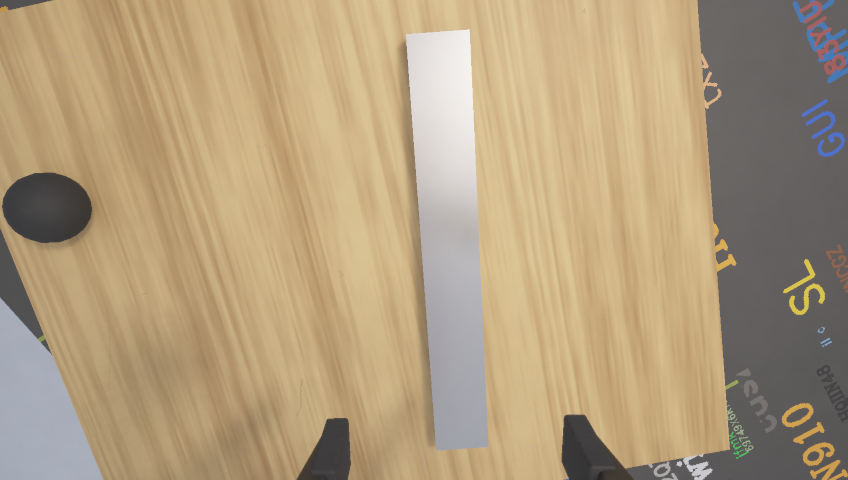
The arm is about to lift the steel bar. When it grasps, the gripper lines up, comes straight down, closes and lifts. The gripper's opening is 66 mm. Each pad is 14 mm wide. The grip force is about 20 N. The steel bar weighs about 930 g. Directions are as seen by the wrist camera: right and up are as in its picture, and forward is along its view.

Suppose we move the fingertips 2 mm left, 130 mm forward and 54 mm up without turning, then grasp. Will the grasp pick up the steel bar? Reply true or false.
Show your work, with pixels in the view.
Open fingertips: (380, 255) and (494, 253)
Their height above the table: 7 mm
Way in: clear.
The fingers overlap it by 8 mm from their tips.
Width at the pads: 32 mm
Once gripped, the pads press on it head-on.
Weight: about 930 g
Center of mass: (450, 257), 2 mm horizontally from the middle of where it's gripped
The pads can hold that.
Answer: true

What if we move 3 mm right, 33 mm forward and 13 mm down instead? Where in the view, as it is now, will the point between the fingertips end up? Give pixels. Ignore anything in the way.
(458, 438)

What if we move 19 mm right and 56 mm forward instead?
(490, 385)

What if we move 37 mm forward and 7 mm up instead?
(449, 382)

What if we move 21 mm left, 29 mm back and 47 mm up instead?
(380, 299)
